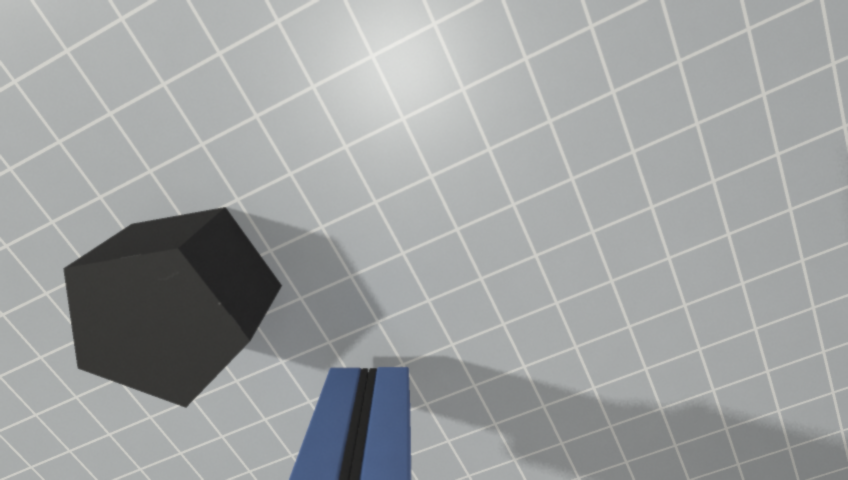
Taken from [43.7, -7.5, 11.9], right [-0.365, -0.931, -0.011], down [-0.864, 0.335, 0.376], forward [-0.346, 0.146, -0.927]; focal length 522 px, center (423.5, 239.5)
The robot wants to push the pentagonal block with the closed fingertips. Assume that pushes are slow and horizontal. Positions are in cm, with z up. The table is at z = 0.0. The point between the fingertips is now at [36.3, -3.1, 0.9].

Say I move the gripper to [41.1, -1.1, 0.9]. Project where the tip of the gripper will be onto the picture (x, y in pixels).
[206, 251]

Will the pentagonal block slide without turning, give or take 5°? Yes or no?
No
